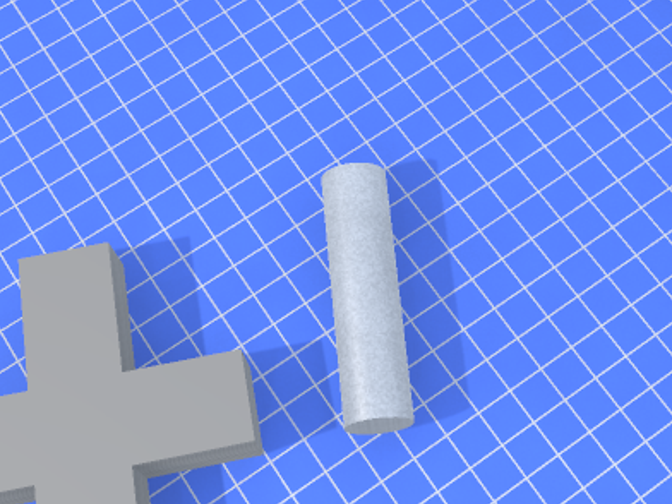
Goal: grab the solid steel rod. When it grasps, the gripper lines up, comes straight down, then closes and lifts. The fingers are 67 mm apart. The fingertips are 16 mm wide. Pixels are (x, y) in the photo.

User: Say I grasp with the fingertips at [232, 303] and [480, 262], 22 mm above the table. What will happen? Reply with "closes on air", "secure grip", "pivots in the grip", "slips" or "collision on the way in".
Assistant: closes on air
